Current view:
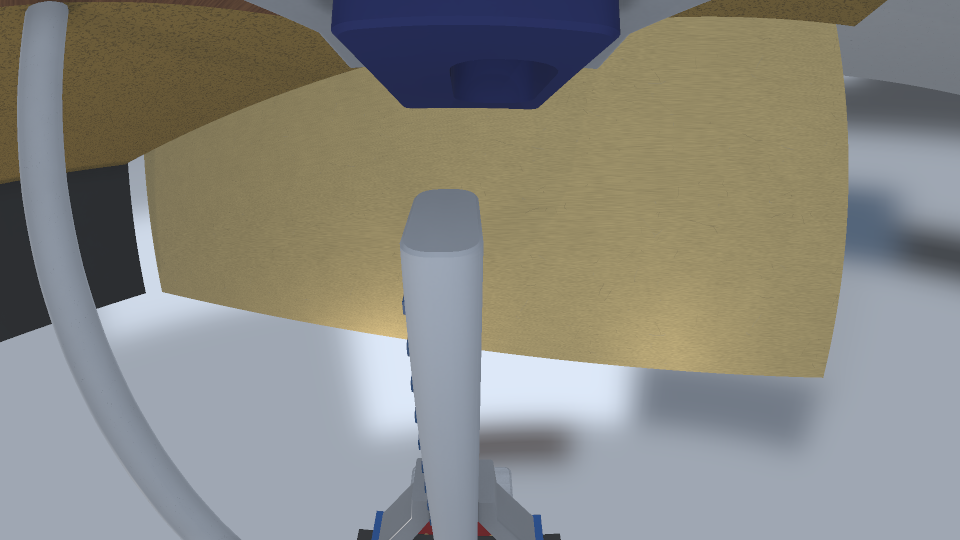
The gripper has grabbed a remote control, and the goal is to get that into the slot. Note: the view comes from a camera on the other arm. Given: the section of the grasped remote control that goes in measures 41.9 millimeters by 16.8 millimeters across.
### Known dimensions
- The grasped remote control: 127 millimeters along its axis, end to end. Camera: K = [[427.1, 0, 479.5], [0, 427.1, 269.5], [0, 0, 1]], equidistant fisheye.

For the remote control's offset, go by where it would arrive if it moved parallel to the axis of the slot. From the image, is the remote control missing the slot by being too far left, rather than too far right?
Yes
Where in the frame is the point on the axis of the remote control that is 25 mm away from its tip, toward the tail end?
(446, 306)
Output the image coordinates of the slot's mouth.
(498, 86)
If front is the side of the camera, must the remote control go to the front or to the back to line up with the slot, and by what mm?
To the front, 3.7 mm.
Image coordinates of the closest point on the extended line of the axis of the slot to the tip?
(497, 216)
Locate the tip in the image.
(444, 214)
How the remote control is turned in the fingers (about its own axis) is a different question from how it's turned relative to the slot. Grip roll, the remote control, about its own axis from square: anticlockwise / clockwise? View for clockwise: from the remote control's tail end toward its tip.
Clockwise
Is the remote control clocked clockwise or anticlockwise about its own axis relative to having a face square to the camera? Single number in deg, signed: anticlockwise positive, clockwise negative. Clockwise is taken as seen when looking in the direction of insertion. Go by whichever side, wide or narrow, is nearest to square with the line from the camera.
3
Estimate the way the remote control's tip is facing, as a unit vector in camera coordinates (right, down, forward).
[0.01, -0.89, -0.46]
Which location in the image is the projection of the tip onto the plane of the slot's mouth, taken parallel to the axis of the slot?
(444, 89)
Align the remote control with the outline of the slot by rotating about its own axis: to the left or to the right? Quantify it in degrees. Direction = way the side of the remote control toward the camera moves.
1 degree left
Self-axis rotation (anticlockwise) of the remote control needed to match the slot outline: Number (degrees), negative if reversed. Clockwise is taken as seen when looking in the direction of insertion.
1
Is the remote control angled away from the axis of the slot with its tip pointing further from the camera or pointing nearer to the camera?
Nearer
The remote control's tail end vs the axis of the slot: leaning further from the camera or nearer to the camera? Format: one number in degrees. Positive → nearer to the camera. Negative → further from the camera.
-15
